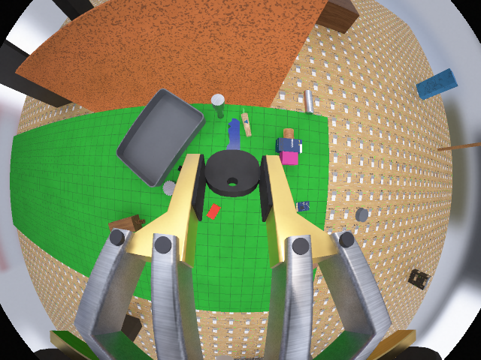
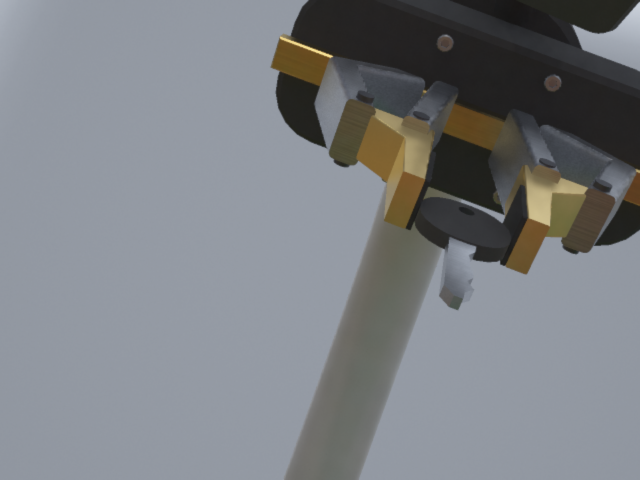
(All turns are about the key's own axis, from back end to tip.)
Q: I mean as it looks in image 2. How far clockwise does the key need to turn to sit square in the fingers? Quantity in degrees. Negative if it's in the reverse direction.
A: +1
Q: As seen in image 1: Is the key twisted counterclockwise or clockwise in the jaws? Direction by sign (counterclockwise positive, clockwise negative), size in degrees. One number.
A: -1
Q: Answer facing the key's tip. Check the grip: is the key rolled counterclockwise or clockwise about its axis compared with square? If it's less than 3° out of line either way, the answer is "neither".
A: neither
